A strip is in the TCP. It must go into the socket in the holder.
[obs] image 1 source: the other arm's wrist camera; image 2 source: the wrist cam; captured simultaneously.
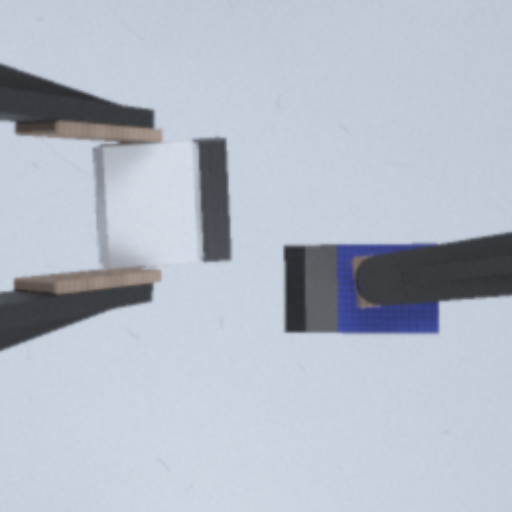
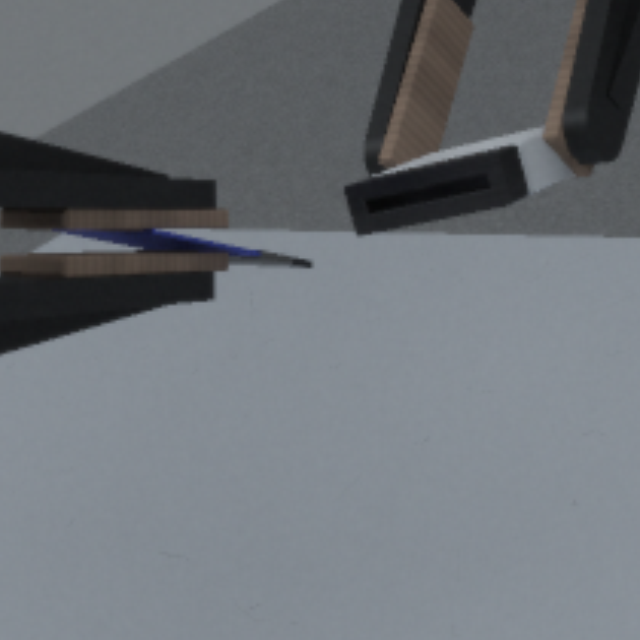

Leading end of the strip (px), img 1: [284, 288]
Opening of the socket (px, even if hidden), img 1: [224, 198]
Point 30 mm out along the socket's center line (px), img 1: [378, 187]
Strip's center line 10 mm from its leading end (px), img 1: [337, 288]
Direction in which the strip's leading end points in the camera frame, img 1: [-0.98, 0.02, 0.22]
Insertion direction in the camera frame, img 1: [-0.99, 0.07, -0.16]
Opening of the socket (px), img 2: [424, 195]
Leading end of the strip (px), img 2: [259, 262]
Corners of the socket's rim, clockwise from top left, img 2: [364, 202], [484, 175], [488, 188], [367, 214]
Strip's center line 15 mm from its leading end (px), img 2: [179, 245]
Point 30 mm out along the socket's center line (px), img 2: [289, 252]
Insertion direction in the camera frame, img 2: [0.59, -0.23, 0.77]
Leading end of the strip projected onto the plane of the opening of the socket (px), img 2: [310, 241]
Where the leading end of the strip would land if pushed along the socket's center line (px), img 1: [226, 293]
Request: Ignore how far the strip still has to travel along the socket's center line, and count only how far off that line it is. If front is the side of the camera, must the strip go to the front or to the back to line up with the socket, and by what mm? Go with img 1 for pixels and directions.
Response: To the front, 6 mm.
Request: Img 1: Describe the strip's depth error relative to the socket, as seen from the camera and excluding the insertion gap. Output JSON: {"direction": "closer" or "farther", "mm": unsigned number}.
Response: {"direction": "farther", "mm": 6}
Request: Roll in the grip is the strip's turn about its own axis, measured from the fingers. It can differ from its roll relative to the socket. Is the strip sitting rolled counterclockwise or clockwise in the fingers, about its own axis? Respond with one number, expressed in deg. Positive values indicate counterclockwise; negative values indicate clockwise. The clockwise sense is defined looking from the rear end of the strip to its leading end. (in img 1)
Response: 0
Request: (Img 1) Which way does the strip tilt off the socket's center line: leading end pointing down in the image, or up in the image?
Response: Up
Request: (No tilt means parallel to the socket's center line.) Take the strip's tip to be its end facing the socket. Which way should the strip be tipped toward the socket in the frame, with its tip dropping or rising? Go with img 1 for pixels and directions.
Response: dropping
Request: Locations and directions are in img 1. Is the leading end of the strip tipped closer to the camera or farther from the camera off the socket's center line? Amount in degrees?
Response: 21° farther
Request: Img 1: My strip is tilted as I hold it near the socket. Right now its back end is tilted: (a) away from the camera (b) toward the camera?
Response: b
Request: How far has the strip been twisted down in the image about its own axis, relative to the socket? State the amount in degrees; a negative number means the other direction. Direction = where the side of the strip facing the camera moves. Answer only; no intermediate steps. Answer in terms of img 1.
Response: -11
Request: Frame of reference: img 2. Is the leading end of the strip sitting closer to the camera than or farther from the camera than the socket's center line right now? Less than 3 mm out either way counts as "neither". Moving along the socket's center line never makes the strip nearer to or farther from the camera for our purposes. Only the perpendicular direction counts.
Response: Farther
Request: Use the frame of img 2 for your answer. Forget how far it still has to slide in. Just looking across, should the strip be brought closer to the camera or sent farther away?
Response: closer
